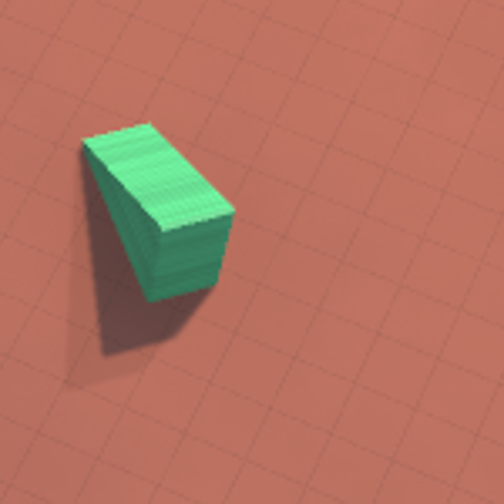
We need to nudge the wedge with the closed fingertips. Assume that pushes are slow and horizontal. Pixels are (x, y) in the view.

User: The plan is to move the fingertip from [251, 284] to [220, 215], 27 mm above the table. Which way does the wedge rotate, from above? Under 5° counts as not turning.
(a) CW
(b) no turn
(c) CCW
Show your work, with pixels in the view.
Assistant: In the view, it goes mostly up.
The center of mass is at [162, 211]. Projected to the push's height, it's at [167, 185].
The push's line passes right of the center of mass.
Pushing up, right of the center of mass, turns it counterclockwise.
Answer: c
